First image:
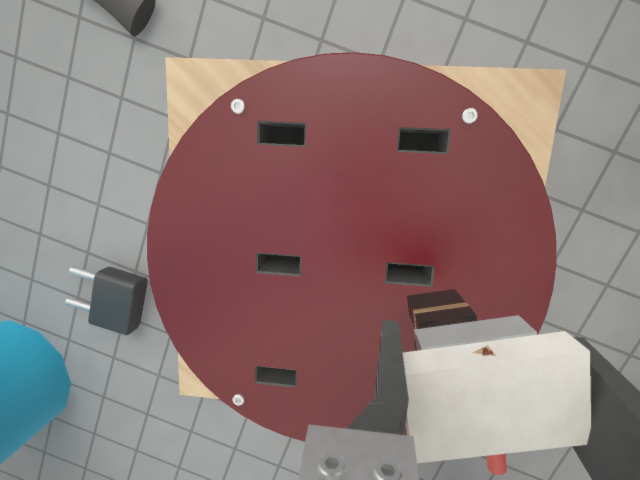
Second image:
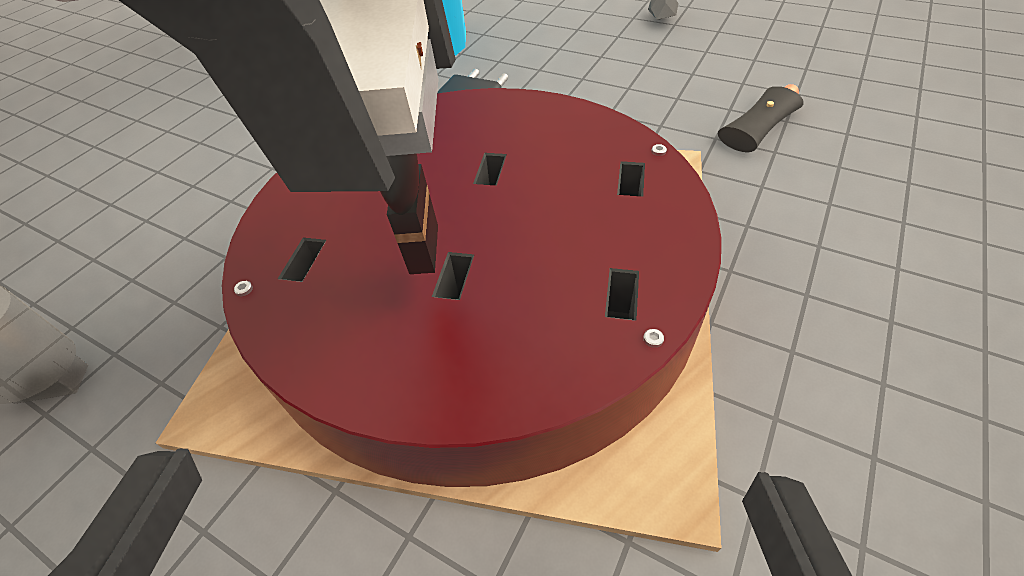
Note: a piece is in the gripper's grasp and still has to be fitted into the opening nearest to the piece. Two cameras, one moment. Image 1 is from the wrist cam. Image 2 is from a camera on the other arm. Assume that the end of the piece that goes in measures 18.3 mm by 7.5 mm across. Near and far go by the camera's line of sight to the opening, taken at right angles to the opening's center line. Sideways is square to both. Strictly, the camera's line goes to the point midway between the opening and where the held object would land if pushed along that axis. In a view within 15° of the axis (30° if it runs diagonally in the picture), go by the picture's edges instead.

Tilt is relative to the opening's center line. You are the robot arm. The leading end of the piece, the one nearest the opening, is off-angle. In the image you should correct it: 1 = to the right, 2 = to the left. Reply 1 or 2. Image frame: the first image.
1
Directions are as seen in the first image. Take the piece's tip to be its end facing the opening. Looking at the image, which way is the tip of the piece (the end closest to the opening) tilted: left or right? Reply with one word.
left
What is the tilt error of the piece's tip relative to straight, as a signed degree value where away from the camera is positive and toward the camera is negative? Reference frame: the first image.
-2°
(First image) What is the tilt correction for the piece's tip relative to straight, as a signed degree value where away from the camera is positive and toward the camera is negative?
+2°
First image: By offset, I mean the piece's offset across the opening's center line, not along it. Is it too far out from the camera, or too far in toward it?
Too far out from the camera, 7.0 mm.
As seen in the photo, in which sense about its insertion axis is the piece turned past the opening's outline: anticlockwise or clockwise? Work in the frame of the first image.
anticlockwise
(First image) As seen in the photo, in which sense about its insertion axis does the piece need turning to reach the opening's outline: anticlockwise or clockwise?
clockwise
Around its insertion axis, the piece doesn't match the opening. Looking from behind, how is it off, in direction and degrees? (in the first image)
Counter-clockwise by 13°
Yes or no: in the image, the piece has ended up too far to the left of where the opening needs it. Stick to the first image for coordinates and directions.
No
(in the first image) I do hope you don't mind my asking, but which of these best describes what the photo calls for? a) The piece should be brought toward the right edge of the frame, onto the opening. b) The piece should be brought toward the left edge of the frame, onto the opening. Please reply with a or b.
b
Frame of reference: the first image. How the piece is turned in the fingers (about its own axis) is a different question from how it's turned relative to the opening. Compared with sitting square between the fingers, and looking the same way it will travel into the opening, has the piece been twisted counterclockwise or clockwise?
counterclockwise
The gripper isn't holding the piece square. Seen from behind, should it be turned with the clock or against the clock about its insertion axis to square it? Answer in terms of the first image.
It should be turned with the clock.
